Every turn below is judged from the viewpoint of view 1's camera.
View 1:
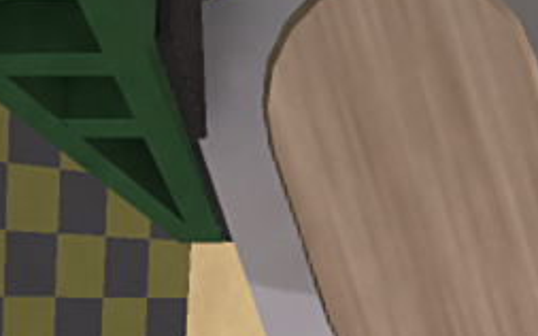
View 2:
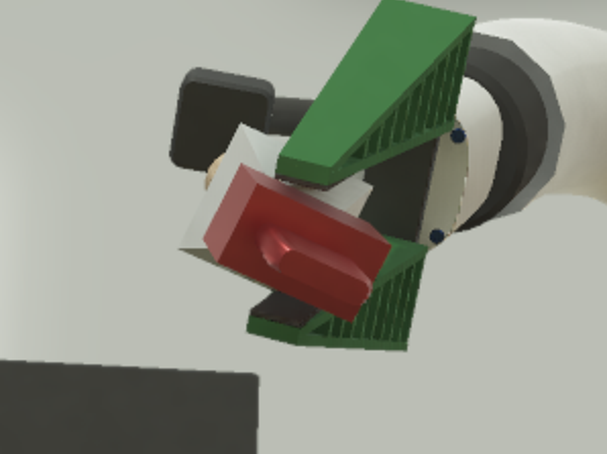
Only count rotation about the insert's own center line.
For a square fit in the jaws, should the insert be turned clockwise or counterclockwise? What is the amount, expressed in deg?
17.1° clockwise
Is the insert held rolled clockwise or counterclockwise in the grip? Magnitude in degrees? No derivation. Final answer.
17.1° counterclockwise
